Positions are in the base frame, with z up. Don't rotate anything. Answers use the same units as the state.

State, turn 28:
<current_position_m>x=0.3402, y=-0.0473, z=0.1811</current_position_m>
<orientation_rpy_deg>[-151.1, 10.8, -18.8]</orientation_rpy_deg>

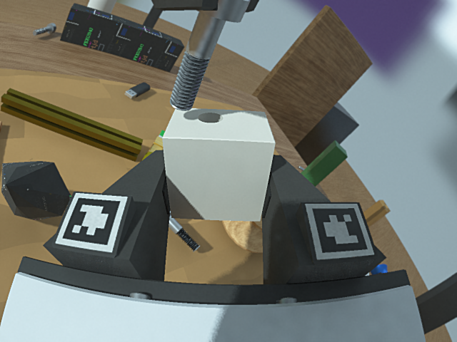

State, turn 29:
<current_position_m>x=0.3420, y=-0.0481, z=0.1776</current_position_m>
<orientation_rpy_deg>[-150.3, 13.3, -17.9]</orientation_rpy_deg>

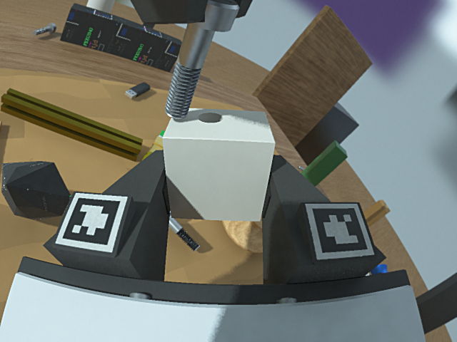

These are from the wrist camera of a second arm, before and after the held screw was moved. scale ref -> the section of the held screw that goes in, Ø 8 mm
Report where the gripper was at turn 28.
x=0.3402, y=-0.0473, z=0.1811
